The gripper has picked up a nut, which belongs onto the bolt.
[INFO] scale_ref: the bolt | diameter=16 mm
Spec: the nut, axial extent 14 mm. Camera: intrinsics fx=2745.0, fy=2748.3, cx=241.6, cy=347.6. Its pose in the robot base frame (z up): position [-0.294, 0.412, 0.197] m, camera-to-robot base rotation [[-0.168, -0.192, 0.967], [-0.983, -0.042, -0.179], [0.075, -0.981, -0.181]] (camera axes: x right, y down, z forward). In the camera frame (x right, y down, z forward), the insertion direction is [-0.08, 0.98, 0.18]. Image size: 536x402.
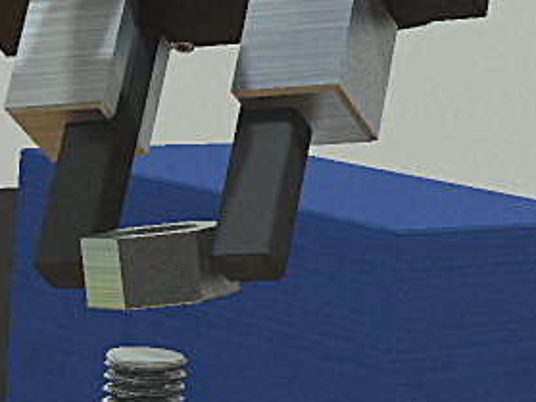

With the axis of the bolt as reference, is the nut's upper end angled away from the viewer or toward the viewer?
away
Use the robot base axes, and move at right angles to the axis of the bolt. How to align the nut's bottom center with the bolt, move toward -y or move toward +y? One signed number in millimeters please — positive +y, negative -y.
3.2
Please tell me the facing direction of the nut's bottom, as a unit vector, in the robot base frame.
[-0.09, -0.17, -0.98]
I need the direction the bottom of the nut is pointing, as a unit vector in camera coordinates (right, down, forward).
[0.10, 0.99, 0.12]
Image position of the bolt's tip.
(146, 354)
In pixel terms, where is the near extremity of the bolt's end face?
(145, 361)
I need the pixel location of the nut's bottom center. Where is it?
(164, 299)
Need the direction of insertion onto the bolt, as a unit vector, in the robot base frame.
[0.00, 0.00, -1.00]
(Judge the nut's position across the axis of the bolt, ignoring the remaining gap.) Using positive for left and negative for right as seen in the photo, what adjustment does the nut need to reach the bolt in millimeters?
+2.7 mm
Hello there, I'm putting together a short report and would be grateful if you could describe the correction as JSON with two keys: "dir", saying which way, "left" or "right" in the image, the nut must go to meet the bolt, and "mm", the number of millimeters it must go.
{"dir": "left", "mm": 2.7}
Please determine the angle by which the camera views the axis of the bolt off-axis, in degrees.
79.3°
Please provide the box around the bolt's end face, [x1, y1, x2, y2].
[109, 346, 183, 361]
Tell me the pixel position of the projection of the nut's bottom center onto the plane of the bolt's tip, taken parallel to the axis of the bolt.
(160, 351)
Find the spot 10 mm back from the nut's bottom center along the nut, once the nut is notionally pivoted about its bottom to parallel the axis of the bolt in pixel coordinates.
(167, 248)
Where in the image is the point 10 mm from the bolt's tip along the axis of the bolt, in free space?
(149, 303)
